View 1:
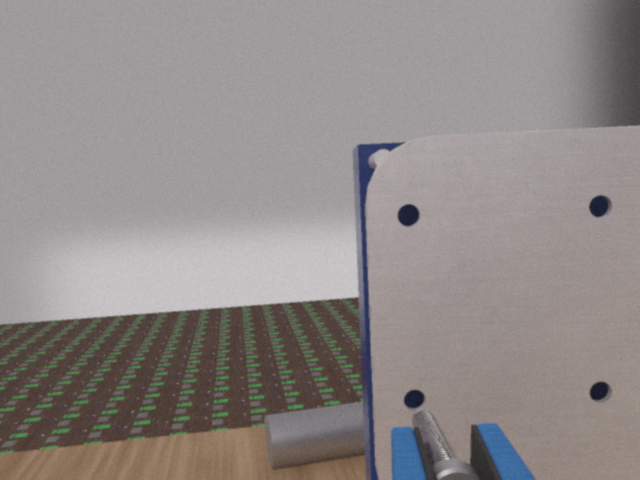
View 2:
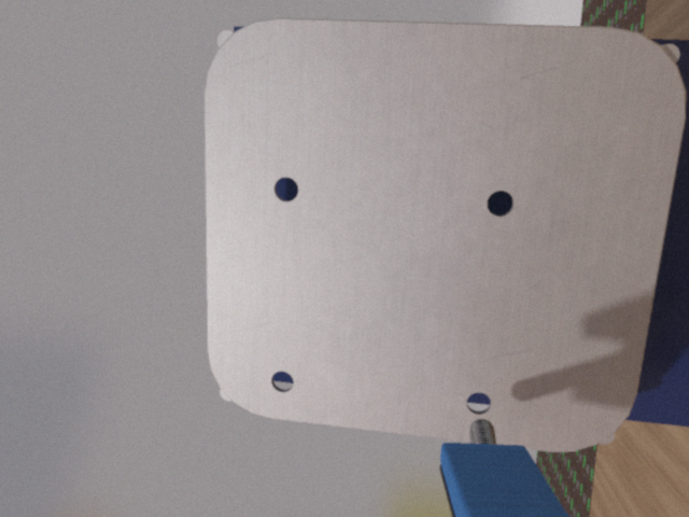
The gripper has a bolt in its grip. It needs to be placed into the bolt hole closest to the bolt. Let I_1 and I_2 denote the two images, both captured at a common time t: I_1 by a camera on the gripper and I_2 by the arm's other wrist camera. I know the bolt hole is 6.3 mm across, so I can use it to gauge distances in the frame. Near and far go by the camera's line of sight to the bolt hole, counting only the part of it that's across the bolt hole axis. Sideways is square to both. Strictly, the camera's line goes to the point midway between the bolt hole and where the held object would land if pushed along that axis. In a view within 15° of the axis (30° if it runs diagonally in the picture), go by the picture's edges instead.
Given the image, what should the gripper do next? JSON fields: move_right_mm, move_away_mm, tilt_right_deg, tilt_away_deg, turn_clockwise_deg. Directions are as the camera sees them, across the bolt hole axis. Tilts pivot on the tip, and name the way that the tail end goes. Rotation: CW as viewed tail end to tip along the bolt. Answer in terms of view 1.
{"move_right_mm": 0.0, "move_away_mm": 0.0, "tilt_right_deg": 0, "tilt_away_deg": 0, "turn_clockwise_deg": 0}
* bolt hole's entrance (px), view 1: (414, 400)
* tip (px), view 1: (422, 418)
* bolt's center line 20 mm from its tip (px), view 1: (438, 454)
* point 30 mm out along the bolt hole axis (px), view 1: (435, 448)
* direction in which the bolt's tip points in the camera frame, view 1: [0.00, -0.10, 1.00]
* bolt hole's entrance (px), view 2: (478, 403)
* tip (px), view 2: (481, 429)
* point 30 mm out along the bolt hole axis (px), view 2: (486, 468)
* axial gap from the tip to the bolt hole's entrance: 13.2 mm
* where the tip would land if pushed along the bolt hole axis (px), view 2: (478, 403)
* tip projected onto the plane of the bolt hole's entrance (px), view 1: (414, 400)
